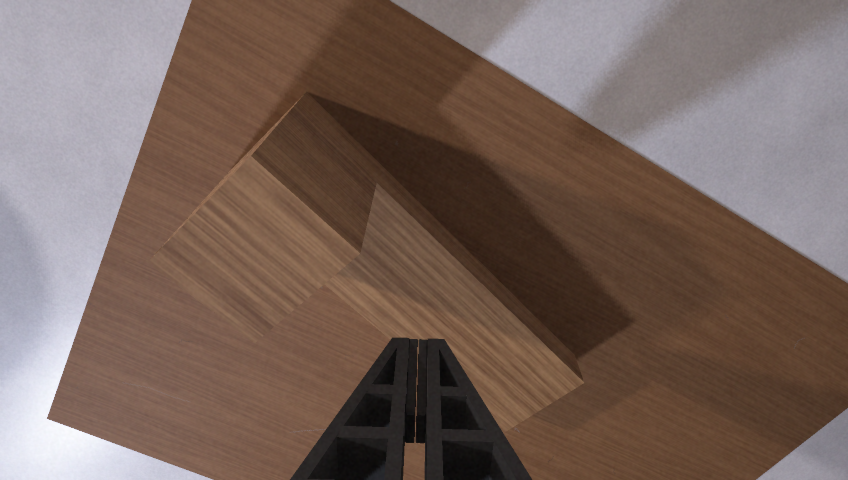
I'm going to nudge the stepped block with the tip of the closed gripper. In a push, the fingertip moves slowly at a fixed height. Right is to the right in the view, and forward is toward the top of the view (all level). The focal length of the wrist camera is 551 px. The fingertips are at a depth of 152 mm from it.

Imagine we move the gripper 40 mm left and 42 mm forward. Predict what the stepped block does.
It slides along with almost no turn.

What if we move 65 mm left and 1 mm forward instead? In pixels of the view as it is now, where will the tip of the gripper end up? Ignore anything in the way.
(182, 346)

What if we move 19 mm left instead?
(349, 352)

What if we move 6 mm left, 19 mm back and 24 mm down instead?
(401, 350)
